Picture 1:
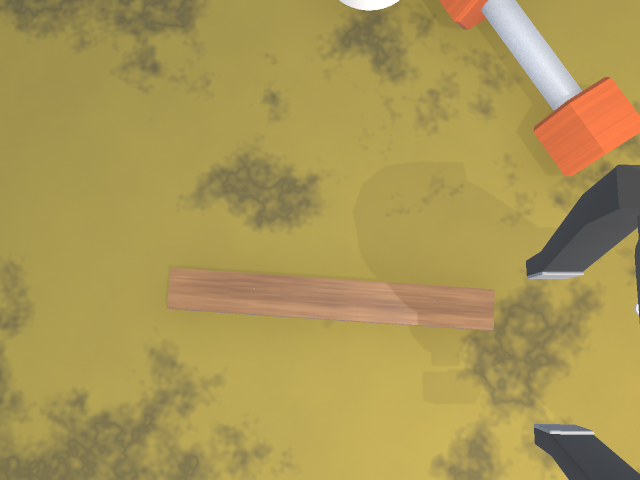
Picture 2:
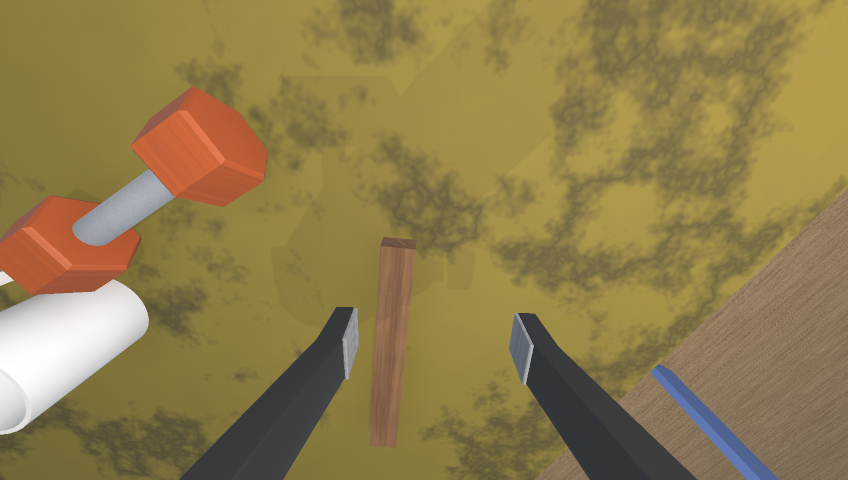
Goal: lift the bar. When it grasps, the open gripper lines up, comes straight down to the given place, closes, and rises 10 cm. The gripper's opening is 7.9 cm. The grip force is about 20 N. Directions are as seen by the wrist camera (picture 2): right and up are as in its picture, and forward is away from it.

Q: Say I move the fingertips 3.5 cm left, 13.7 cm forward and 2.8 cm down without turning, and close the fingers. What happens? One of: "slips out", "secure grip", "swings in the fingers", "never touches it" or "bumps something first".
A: secure grip

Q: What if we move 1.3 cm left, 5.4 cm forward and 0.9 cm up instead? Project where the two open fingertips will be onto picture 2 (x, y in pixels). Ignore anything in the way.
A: (356, 290) and (471, 294)

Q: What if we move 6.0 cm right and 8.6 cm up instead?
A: (475, 157) and (628, 164)

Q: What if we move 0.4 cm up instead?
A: (358, 317) and (511, 322)

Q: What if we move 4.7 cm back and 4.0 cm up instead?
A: (330, 251) and (547, 259)
